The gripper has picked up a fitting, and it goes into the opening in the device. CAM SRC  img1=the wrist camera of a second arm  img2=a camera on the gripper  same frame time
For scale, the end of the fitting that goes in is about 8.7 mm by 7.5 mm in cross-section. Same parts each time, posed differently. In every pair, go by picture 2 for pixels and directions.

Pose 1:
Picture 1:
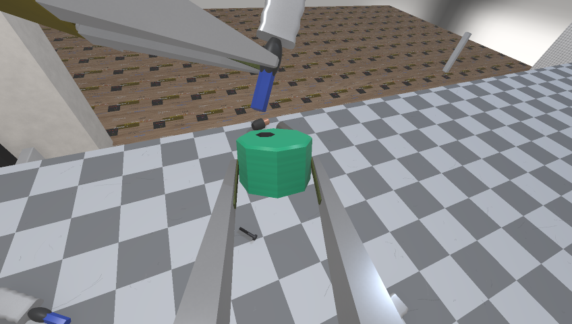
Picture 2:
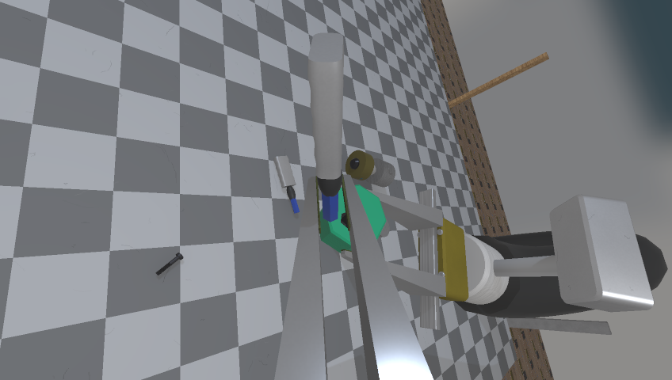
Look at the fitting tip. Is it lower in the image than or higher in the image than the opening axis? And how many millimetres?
lower, 1.8 mm
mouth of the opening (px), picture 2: (348, 219)
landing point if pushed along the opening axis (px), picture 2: (325, 220)

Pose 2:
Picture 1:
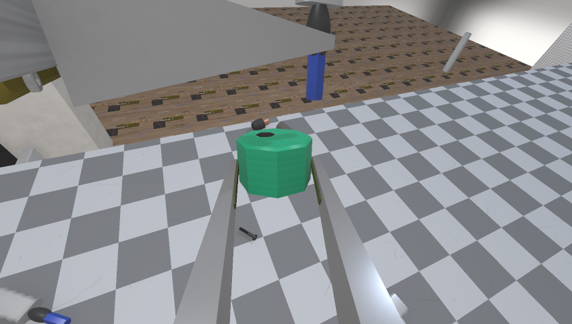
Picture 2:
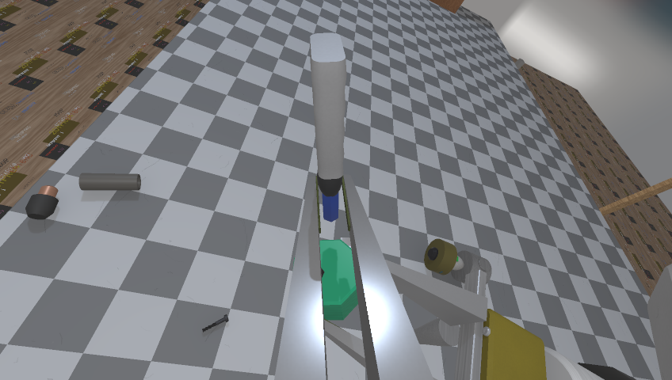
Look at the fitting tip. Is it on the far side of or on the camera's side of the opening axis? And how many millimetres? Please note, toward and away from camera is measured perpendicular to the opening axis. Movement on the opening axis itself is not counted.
far side, 20.5 mm
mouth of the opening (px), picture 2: (314, 273)
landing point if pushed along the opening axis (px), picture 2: (333, 234)

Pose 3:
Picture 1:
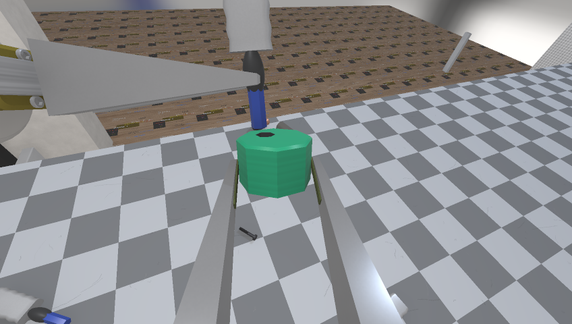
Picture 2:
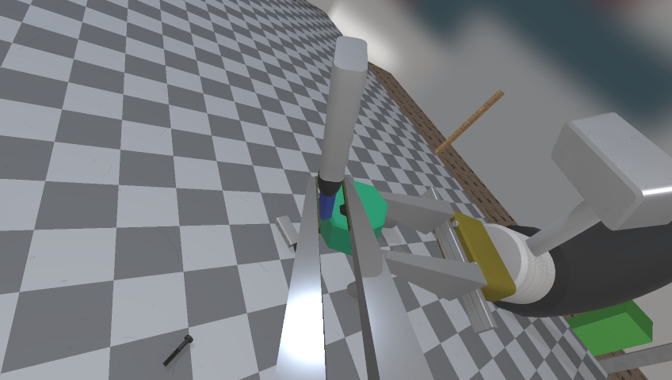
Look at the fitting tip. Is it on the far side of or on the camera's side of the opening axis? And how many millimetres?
camera's side, 6.4 mm
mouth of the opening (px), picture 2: (348, 209)
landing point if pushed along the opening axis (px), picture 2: (324, 214)

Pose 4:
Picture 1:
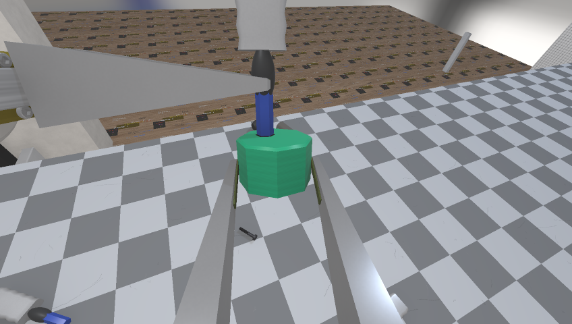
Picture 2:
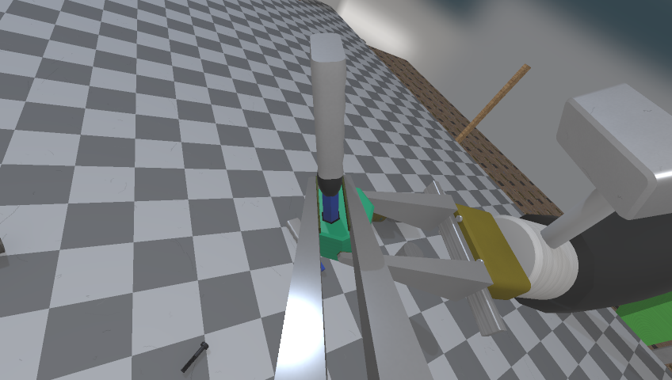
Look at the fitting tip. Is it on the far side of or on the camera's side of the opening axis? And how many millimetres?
0.0 mm
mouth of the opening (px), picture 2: (330, 215)
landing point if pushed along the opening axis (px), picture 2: (330, 215)

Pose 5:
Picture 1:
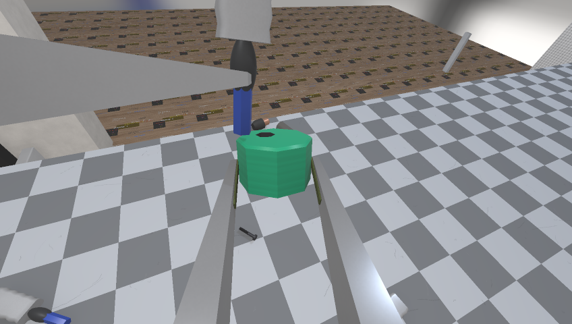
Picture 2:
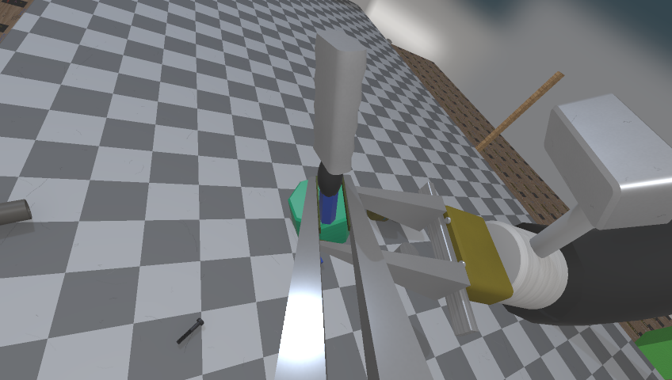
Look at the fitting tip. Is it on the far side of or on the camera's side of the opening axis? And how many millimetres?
camera's side, 11.6 mm
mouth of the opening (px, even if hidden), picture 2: (313, 205)
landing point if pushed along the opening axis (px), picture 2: (327, 222)
